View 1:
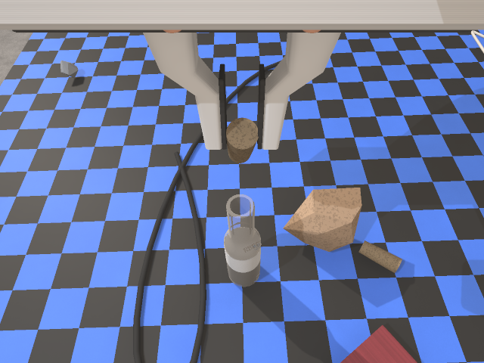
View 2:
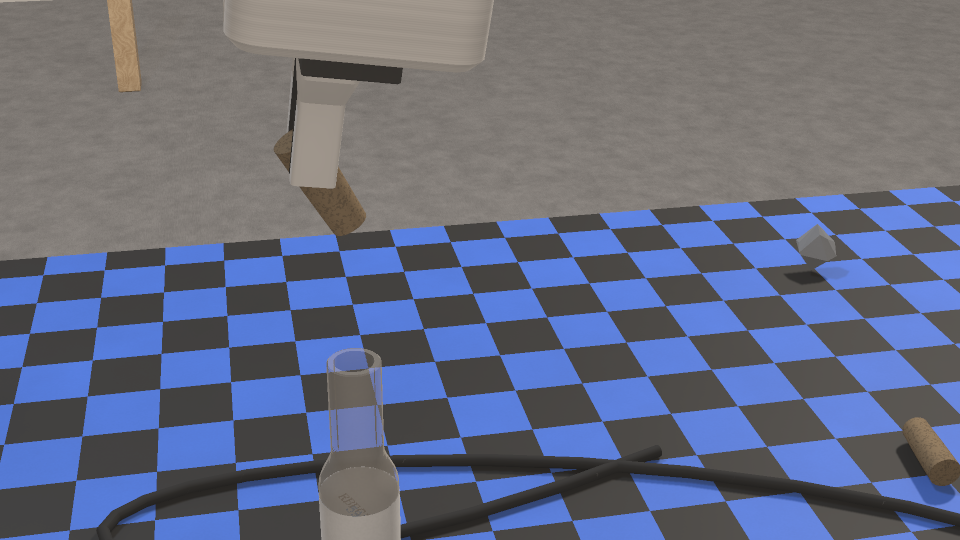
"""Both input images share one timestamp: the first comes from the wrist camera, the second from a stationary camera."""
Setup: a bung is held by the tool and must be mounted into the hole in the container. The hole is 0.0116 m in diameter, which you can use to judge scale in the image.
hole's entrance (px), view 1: (240, 205)
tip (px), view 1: (239, 152)
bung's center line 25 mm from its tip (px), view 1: (242, 136)
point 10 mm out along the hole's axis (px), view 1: (239, 195)
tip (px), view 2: (349, 223)
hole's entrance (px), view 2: (353, 361)
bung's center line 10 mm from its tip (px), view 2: (330, 194)
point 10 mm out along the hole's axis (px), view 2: (352, 330)
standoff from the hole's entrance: 43.5 mm
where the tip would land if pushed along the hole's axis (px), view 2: (355, 362)
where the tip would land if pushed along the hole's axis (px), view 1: (242, 205)

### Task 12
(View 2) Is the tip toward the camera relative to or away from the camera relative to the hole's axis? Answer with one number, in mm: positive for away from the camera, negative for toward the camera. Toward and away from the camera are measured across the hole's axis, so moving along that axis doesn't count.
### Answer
-0.9

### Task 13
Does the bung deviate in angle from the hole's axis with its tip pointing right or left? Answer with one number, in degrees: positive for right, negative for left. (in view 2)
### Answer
27.3

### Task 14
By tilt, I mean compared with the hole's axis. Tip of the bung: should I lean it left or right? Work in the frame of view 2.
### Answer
Left.

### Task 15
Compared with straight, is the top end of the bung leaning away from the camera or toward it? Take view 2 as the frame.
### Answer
Toward

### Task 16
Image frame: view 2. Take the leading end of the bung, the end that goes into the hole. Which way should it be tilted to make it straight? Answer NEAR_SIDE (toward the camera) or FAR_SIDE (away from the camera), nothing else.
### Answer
NEAR_SIDE

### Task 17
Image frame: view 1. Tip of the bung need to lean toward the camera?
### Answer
Yes
